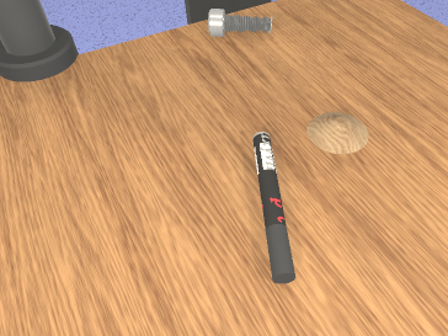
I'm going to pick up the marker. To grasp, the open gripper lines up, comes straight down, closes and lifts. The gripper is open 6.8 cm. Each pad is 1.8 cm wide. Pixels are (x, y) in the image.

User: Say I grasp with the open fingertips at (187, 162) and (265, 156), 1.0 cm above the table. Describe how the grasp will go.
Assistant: A finger hits the marker on the way in.
